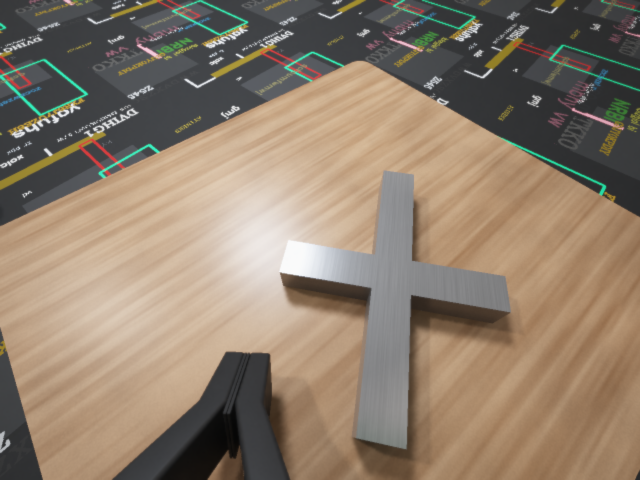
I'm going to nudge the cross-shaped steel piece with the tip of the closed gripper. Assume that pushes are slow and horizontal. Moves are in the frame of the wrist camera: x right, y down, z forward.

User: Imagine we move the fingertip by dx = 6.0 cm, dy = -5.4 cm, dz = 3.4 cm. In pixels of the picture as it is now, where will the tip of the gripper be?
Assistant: (372, 248)

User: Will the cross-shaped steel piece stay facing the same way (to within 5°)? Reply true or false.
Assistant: false

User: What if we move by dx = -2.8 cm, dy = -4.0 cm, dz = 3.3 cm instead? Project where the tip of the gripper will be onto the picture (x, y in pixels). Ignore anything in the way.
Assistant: (212, 273)
